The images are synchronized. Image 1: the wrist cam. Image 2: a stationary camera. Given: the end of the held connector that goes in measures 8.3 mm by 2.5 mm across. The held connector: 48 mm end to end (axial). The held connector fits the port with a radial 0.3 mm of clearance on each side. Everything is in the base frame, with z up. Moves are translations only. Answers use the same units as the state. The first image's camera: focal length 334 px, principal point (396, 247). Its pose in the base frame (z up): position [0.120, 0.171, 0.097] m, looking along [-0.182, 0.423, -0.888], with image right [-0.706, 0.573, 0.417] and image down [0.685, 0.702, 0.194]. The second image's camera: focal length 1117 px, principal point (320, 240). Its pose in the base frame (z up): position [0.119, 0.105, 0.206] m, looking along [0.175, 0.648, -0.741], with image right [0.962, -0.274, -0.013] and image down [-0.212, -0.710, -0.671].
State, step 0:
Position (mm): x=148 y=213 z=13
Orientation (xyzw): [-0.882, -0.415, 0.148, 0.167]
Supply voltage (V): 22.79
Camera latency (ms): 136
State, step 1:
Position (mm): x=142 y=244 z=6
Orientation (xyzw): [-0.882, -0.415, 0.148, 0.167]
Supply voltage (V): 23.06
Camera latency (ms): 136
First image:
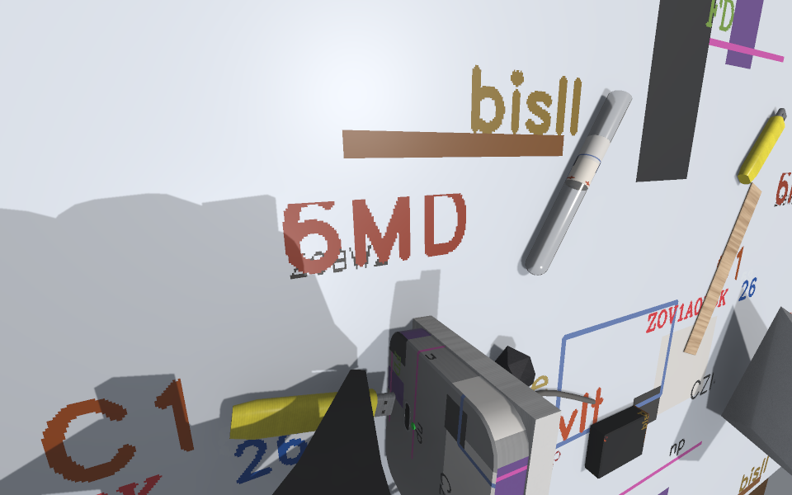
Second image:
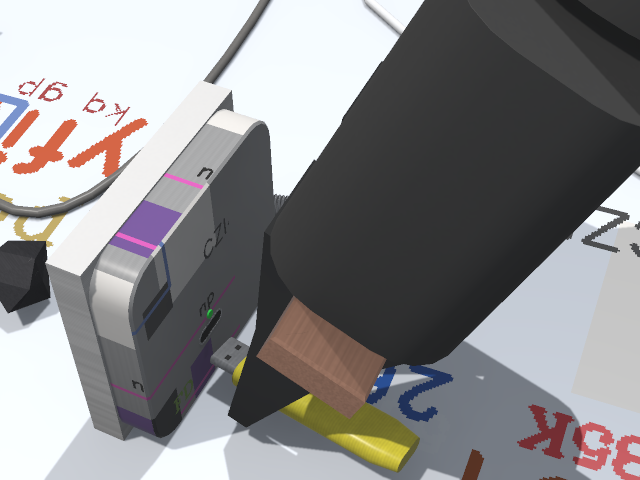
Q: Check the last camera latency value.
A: 136 ms

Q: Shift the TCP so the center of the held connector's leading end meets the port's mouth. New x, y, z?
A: x=141 y=245 z=14

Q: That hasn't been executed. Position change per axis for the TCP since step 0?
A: x=-6 y=31 z=-7

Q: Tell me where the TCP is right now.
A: x=142 y=244 z=6
